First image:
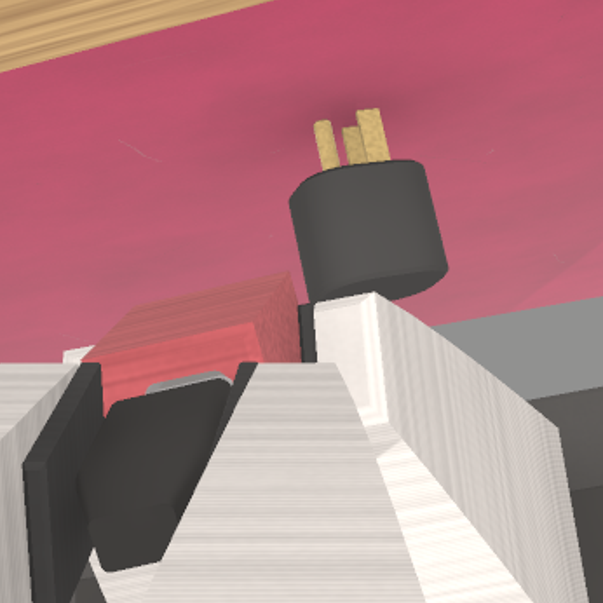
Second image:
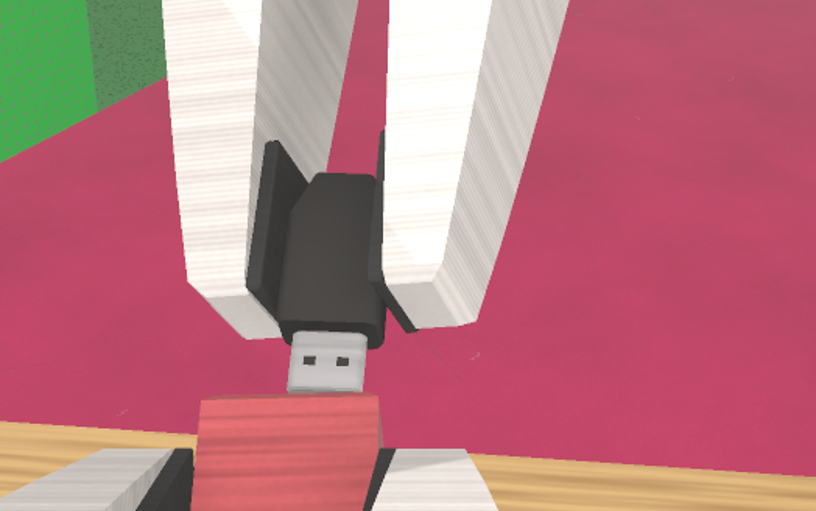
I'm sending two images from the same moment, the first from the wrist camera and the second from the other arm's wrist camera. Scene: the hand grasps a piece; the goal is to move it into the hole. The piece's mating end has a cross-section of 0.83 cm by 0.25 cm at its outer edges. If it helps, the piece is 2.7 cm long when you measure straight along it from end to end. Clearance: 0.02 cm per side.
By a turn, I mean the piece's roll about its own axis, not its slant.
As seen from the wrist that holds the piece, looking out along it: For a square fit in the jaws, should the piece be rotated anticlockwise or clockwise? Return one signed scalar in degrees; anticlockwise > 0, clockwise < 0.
-14
